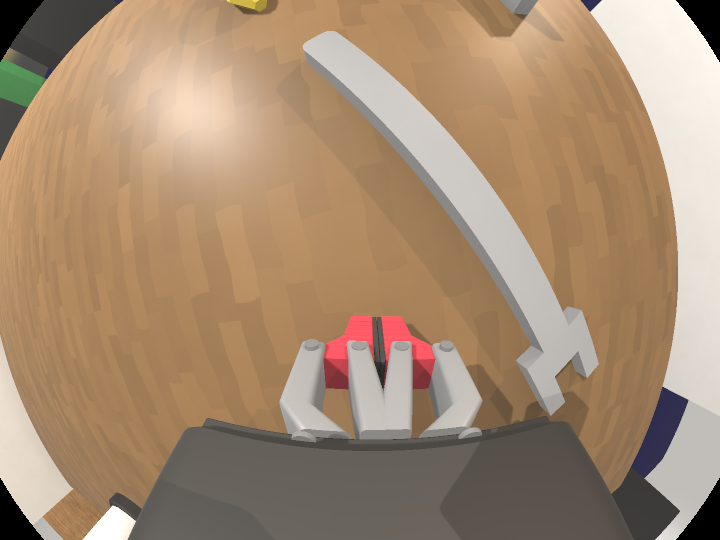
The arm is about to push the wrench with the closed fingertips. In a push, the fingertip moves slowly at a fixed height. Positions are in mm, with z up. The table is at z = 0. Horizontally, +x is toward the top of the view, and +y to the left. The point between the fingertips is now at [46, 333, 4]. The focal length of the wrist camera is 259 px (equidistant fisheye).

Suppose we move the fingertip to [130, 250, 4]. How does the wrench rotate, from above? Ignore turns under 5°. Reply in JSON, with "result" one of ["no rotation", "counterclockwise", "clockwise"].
{"result": "clockwise"}

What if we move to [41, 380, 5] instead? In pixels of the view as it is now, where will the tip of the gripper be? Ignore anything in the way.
[265, 338]

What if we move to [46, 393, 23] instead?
[217, 339]

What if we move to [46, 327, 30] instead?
[396, 355]
